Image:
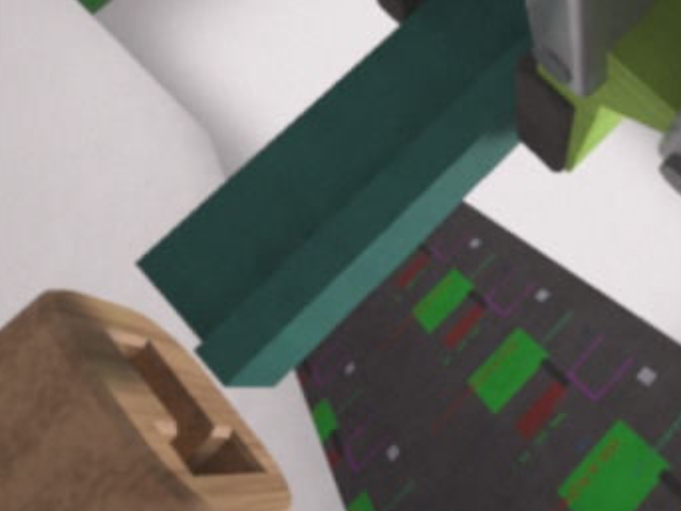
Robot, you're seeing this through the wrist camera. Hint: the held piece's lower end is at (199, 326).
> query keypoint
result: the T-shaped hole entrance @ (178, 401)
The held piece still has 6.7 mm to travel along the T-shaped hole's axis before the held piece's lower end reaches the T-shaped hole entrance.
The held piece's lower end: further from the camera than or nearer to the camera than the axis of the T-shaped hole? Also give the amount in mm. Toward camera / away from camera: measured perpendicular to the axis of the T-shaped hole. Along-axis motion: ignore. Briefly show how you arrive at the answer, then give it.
Tip at (199, 326), T-shaped hole at (178, 401)
Gap along the axis ≈ 6.7 mm
Pushed straight in, it lands at (156, 366)
Its miss has a component of 8.4 px further from the camera
Scale that way ≈ 2.37 px/mm
Offset = 8.4 / 2.37 = 3.5 mm
Answer: Further, 3.5 mm
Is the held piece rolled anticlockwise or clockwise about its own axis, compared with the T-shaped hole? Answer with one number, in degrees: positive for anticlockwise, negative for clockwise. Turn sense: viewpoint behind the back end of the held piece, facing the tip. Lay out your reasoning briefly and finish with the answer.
Across its tip, its midline runs from (149, 268) to (251, 387)
Matched to the T-shaped hole, that would run from (152, 269) to (248, 387)
So it's rolled about 6° anticlockwise
Answer: 6
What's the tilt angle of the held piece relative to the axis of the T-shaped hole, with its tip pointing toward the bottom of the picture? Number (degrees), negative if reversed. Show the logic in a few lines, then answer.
Tip at (199, 326)
50 mm back along its center line: (480, 61)
If it were straight, that would be at (481, 62)
The difference has a component of 1.7 px toward the top of the picture
At about 7.1 px/mm, that's 1.7 / 7.1 = 0.2 mm
Its back end leans asin(0.2 / 50) = 0° that way
Answer: 0
